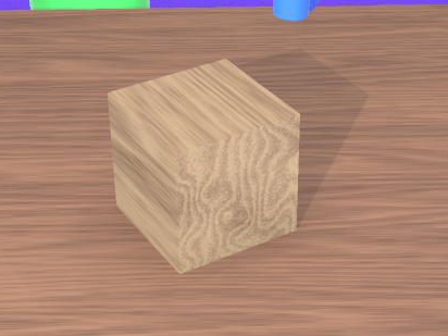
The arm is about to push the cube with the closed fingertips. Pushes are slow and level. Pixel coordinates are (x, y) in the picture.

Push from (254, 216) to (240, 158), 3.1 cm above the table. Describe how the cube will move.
It slides, and turns counterclockwise by about 35° (seen from above).
